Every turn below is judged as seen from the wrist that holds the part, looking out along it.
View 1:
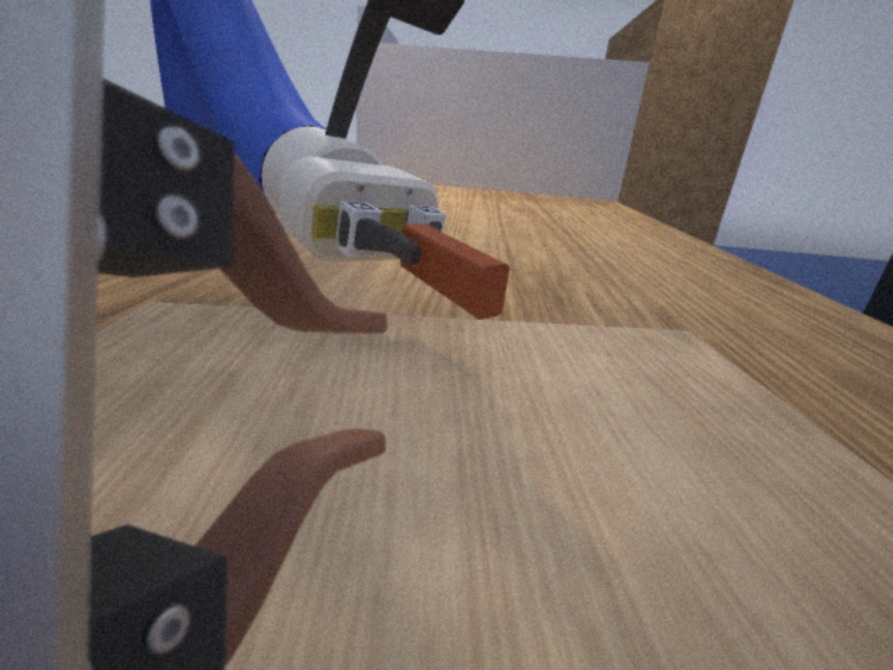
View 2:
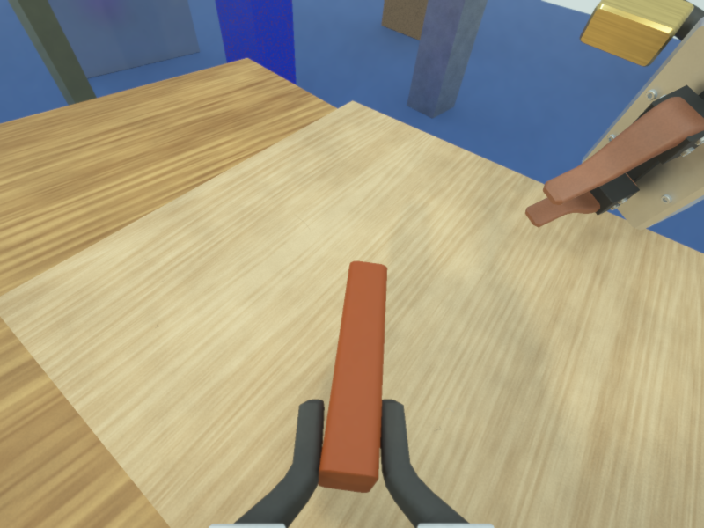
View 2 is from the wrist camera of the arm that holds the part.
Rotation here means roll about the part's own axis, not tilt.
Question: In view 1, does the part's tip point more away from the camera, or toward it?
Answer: Toward
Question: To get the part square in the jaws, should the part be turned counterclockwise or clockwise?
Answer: Counterclockwise
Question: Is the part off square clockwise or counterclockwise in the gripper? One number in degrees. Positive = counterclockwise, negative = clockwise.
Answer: -5.0
